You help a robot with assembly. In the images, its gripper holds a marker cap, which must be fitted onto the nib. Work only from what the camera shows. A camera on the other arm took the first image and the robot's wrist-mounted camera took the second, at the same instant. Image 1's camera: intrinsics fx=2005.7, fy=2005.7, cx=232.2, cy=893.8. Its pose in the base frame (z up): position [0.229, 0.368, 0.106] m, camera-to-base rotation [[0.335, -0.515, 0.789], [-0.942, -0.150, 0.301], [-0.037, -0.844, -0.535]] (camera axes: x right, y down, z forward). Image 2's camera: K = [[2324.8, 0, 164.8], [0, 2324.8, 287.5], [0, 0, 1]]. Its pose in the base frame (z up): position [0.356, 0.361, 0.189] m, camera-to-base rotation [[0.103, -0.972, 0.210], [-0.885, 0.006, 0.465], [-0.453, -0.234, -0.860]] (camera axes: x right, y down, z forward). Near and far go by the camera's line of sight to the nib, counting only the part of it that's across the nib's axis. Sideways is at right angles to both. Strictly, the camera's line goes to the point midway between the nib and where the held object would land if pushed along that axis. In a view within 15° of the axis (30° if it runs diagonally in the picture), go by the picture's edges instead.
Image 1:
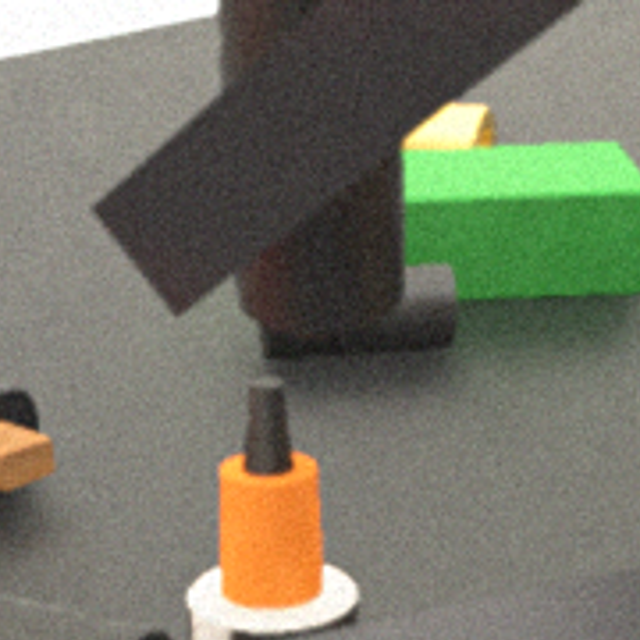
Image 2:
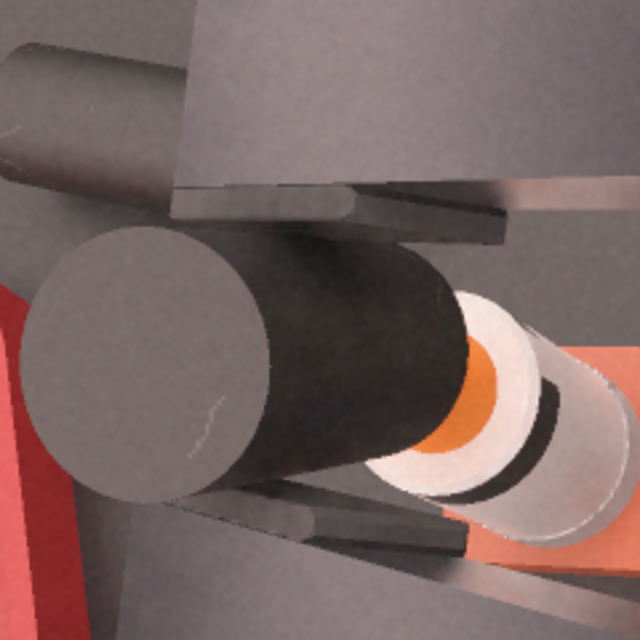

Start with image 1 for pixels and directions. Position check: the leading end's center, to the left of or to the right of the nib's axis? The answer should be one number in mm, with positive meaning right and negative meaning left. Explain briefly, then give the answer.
Leading end at [320, 293], nib at [266, 382]
Gap along the axis ≈ 8.7 mm
Pushed straight on, it lands at [322, 398]
Its miss has a component of 55.7 px right
Scale that way ≈ 11.95 px/mm
Offset = 55.7 / 11.95 = 4.7 mm
So: 4.7
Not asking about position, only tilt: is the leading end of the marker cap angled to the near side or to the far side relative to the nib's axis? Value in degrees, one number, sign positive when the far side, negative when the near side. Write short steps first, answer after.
If it were straight, the marker cap would be seen about 74° from end-on
It's seen about 60° from end-on
Its rear end leans 74 - 60 = 14° to the near side, so its leading end points to the far side
So: 14
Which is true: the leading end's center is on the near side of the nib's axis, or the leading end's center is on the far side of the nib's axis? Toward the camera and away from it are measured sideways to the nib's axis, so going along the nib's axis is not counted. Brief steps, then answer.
Image 1: leading end at [320, 293], nib at [266, 382]
Image 2: leading end at [364, 348], nib at [336, 334]
Let g be the gap along the axis, d the offset away from image 1's camera, and s the offset to the right in image 1
s ≈ 4.7 mm
In image 1 it looks 6.8 mm out along the axis: 0.95 g + 0.31 d = 6.8
In image 2 it looks -0.1 mm across the axis (down is positive): -0.71 d - 0.7 s = -0.1
Solving: g = 8.6 mm, d = -4.5 mm
So: near side
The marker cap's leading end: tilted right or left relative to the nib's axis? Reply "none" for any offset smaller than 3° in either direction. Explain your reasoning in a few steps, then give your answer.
Leading end at [320, 293]
20 mm back along its center line: [310, 45]
If it were straight, that would be at [317, 25]
The difference has a component of 7.6 px left
At about 13.5 px/mm, that's 7.6 / 13.5 = 0.6 mm
Its rear end leans asin(0.6 / 20) = 2° that way, so its leading end points right
So: none
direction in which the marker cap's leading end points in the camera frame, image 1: [0.07, 0.69, 0.72]
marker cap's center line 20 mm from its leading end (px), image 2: [236, 357]
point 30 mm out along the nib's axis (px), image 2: [123, 216]
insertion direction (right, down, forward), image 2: [0.45, 0.23, 0.86]
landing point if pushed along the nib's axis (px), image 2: [415, 376]
